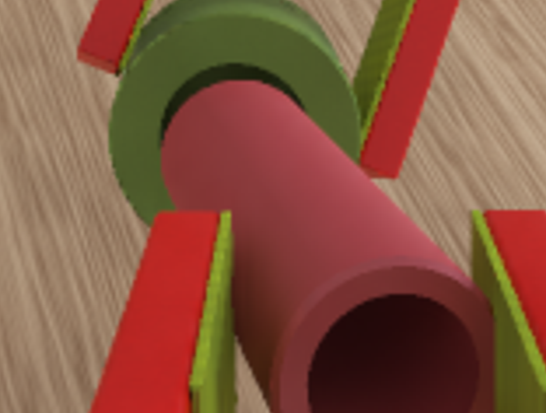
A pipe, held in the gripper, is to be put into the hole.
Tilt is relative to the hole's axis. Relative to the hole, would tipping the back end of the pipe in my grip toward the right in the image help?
No
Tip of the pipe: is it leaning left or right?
Left.
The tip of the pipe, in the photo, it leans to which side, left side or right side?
left
